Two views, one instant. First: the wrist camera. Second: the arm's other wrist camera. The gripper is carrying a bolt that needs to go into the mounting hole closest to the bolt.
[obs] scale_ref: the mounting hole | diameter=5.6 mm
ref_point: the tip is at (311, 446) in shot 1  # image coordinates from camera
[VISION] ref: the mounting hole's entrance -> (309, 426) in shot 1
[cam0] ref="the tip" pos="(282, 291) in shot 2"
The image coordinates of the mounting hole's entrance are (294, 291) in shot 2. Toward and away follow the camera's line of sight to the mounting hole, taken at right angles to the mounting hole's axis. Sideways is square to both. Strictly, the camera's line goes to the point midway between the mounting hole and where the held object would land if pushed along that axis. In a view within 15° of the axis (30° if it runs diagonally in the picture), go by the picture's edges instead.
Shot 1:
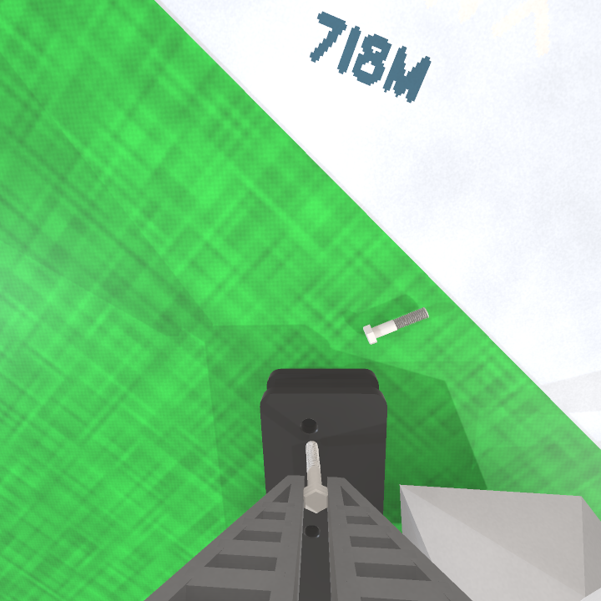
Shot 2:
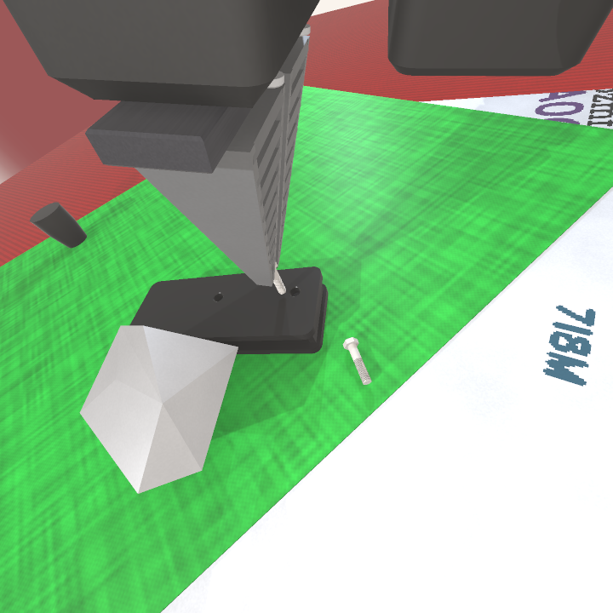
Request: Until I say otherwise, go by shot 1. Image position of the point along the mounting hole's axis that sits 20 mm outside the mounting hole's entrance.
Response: (306, 476)

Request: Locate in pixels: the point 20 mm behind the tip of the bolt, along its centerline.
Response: (315, 497)

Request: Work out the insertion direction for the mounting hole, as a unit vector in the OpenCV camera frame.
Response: [0.06, -0.23, 0.97]

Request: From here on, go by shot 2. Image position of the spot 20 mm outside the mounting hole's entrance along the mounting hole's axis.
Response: (281, 263)

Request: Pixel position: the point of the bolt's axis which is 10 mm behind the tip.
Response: (276, 278)

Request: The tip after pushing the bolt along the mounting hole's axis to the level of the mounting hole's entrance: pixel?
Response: (283, 293)

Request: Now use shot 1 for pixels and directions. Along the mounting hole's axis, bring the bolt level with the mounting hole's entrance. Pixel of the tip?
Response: (311, 441)

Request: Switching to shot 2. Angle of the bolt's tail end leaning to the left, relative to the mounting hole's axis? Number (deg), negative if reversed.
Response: -1

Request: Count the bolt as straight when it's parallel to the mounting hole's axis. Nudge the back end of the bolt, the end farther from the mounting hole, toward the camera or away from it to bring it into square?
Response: Away from it

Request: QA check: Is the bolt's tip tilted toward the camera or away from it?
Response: The tip is tilted 5° away from the camera.

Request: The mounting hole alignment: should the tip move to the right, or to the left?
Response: Right
